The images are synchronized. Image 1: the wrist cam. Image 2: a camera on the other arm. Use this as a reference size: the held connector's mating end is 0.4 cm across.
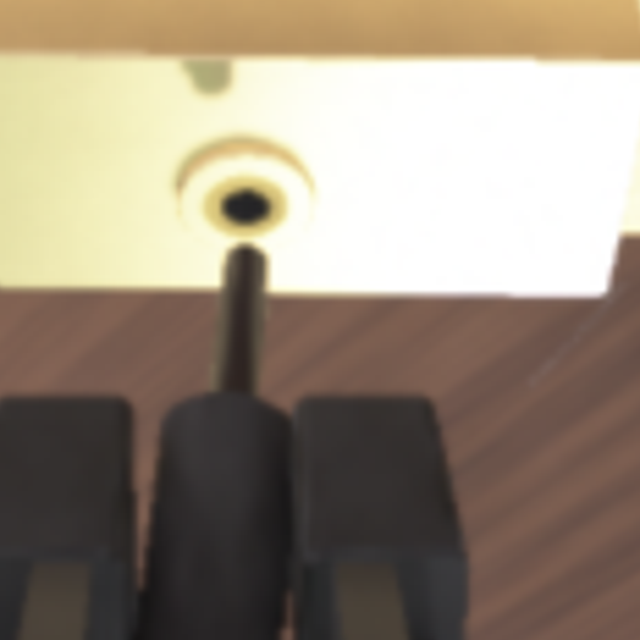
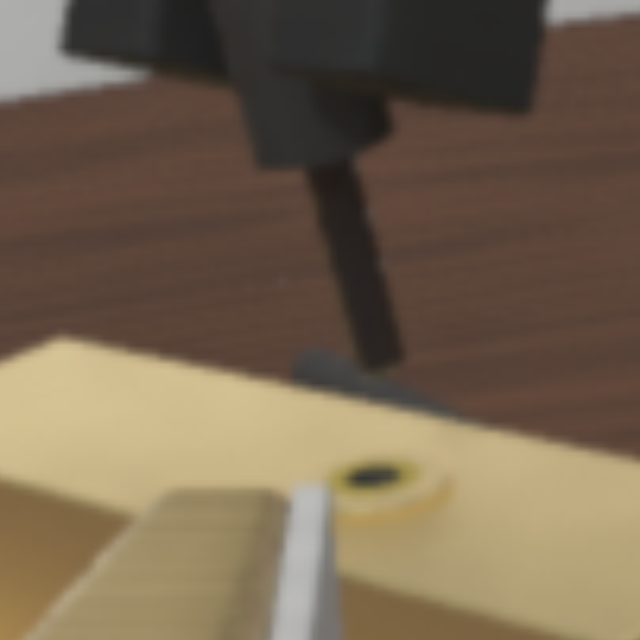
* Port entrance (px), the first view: (246, 207)
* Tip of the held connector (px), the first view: (247, 252)
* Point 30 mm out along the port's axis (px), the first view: (250, 481)
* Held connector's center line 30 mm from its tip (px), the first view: (216, 568)
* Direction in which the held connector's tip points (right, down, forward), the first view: [0.09, -0.77, 0.63]
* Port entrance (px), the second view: (372, 477)
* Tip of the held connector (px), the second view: (382, 369)
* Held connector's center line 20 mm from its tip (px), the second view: (318, 120)
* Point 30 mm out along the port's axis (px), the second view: (327, 95)
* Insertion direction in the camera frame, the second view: [0.09, 0.92, 0.39]
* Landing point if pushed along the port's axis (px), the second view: (393, 466)
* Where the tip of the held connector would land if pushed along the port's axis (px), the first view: (246, 186)

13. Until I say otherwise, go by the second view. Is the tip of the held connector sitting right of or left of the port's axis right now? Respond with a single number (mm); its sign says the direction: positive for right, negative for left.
+1.7

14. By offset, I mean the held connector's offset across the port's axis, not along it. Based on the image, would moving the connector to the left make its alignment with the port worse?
No

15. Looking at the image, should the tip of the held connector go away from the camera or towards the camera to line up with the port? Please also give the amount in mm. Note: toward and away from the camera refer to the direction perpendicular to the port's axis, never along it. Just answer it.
Towards, 1.7 mm

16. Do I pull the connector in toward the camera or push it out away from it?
Pull it in toward the camera, 1.7 mm.

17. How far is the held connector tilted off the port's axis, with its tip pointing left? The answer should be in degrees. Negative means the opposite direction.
-7

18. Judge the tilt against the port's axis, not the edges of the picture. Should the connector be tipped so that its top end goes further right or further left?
right
